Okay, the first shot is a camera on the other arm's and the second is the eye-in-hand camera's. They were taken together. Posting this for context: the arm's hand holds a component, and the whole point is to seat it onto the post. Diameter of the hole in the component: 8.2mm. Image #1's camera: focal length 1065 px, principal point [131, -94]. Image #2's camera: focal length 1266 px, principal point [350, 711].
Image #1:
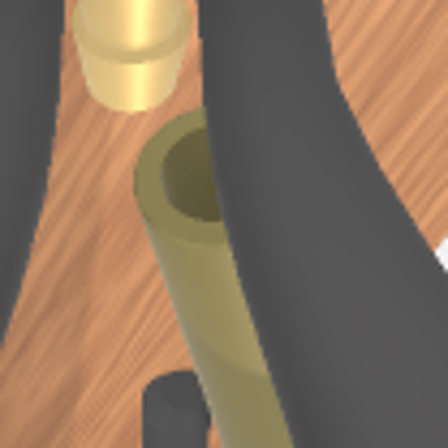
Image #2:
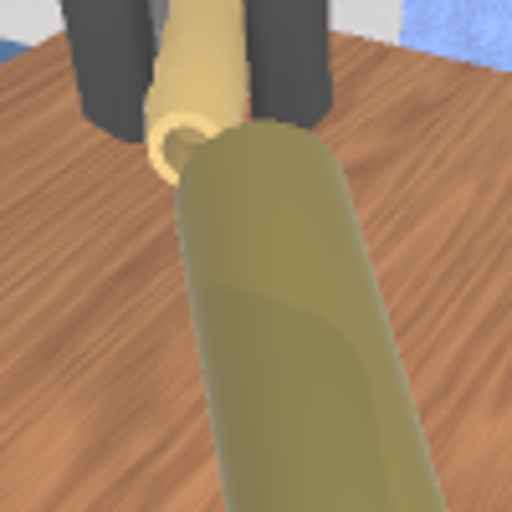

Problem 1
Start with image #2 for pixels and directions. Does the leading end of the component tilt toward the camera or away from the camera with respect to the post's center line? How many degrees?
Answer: Toward, 2°

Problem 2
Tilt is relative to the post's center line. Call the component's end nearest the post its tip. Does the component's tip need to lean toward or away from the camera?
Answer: It needs to lean away from the camera.

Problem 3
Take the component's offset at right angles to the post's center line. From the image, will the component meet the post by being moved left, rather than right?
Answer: Yes

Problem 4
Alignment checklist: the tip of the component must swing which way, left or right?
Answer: right

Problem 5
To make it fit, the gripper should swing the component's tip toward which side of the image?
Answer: Right

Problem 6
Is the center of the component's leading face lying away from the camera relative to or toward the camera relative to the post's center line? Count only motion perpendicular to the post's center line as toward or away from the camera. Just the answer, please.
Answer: Toward
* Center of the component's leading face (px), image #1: [215, 171]
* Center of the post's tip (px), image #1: [131, 78]
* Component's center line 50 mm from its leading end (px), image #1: [282, 438]
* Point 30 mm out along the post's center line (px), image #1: [130, 317]
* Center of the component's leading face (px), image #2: [260, 201]
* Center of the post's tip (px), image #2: [187, 151]
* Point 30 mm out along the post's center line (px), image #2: [141, 397]
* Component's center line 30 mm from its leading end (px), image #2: [333, 506]
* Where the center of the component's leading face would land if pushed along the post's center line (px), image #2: [267, 139]
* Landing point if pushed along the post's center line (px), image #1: [222, 88]

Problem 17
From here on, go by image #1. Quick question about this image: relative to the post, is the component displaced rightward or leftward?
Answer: It's displaced rightward.
